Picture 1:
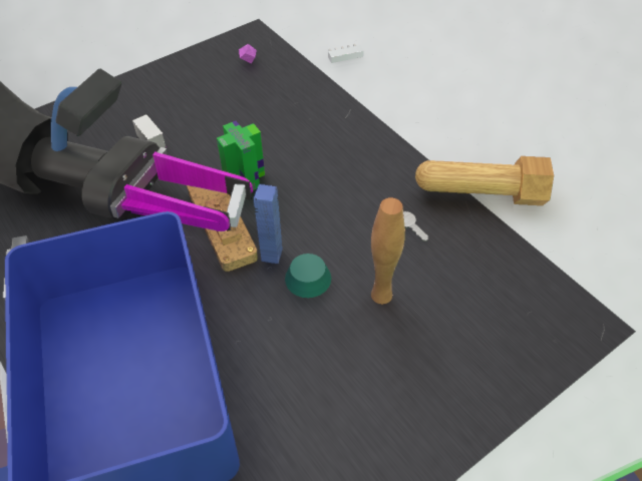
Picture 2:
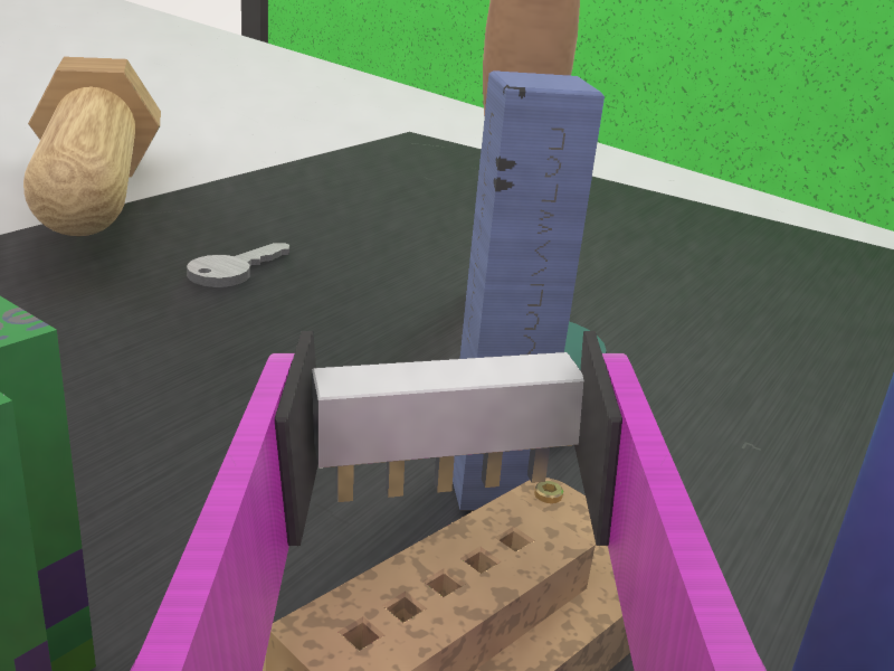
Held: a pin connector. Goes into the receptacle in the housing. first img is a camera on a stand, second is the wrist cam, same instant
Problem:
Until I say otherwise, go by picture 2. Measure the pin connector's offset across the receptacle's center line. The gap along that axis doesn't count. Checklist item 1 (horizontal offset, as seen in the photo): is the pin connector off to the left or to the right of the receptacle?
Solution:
Left

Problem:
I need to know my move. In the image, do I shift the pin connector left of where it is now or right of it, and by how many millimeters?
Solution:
Right of it, 1.7 mm

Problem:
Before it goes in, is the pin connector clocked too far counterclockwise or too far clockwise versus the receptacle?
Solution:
clockwise

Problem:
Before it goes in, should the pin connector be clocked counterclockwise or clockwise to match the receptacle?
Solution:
counterclockwise

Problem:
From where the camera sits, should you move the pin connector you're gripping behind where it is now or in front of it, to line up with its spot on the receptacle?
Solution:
In front

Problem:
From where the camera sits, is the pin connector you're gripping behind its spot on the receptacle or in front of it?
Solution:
Behind

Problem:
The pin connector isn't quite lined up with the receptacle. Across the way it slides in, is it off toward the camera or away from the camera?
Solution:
away

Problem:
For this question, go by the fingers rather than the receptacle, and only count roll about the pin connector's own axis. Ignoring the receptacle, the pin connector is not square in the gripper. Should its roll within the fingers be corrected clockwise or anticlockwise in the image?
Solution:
Clockwise
